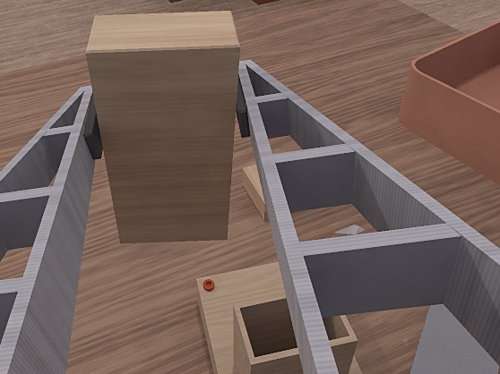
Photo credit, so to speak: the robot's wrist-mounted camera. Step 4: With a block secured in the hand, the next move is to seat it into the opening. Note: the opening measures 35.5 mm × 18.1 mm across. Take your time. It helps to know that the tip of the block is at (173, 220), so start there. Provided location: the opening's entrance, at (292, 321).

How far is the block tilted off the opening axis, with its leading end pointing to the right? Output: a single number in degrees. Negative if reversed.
-3
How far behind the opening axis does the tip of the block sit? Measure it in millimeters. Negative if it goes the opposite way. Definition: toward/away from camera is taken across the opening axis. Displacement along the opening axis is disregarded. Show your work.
Leading end at (173, 220), opening at (292, 321)
Gap along the axis ≈ 52.2 mm
Pushed straight in, it lands at (183, 309)
Its miss has a component of 3.6 px away from the viewer
Scale that way ≈ 2.62 px/mm
Offset = 3.6 / 2.62 = 1.4 mm
Answer: 1.4
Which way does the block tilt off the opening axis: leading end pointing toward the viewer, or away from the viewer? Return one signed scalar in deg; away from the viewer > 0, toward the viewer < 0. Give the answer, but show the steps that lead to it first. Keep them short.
If it were straight, the block would be seen about 39° from end-on
It's seen about 35° from end-on
Its rear end leans 39 - 35 = 4° toward the viewer, so its leading end points away from the viewer
Answer: 4
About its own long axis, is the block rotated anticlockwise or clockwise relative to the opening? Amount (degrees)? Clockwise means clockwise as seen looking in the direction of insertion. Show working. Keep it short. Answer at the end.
Across its leading end, its midline runs from (123, 222) to (223, 218)
Matched to the opening, that would run from (123, 229) to (221, 212)
So it's rolled about 9° clockwise
Answer: clockwise, 9°
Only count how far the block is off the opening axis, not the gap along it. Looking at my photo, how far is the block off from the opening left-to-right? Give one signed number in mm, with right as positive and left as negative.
-41.3 mm
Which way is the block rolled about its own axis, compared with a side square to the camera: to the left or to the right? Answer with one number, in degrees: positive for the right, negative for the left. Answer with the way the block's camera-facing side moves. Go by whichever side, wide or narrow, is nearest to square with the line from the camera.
-2
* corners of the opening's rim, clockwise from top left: (239, 307), (327, 289), (349, 335), (254, 357)
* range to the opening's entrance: 19.7 cm
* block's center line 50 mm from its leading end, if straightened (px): (159, 96)
